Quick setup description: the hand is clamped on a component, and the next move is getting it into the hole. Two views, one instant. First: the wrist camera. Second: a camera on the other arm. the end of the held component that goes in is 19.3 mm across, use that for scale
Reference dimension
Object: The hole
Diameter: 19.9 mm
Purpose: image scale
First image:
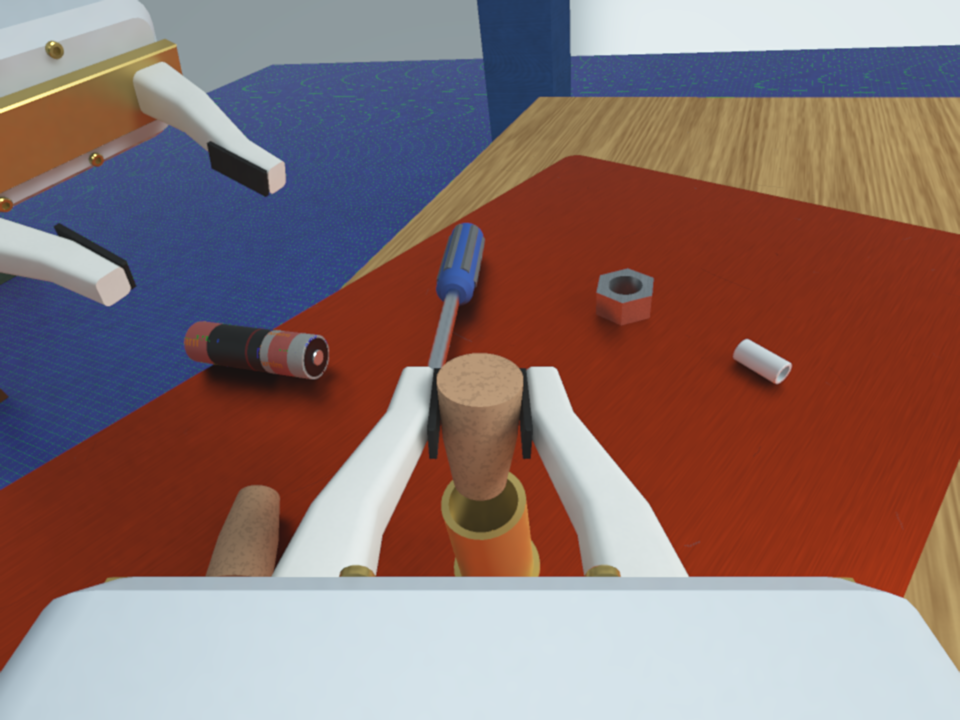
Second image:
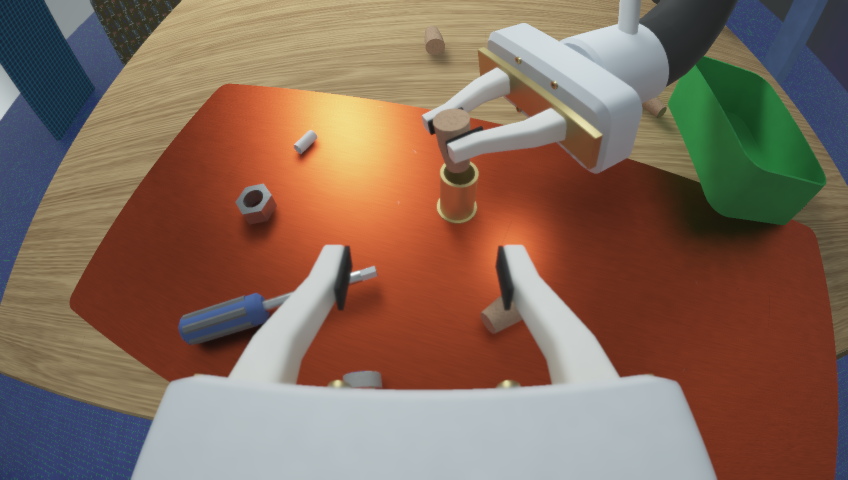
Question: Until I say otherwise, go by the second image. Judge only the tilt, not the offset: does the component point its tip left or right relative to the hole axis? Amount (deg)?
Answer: 8 degrees right
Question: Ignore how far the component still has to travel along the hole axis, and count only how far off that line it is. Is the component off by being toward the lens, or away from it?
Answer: Toward the lens, 1 mm.
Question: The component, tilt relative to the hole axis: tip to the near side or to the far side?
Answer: near side
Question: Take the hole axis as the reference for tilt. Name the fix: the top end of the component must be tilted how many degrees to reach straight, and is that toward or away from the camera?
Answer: 3 degrees toward the camera
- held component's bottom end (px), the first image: [480, 479]
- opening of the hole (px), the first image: [483, 500]
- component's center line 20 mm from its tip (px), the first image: [480, 425]
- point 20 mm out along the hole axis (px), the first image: [474, 456]
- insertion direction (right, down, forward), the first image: [0.12, 0.74, 0.66]
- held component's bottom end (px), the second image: [457, 164]
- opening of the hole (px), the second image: [459, 172]
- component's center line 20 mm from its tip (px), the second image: [454, 140]
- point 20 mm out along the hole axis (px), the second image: [460, 150]
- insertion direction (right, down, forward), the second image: [0.03, 0.52, 0.86]
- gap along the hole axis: 8 mm
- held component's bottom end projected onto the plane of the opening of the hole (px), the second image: [457, 173]
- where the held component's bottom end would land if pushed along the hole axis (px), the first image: [483, 496]
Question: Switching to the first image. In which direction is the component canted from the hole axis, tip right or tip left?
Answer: left
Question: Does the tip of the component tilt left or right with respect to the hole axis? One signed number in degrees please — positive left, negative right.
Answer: 8
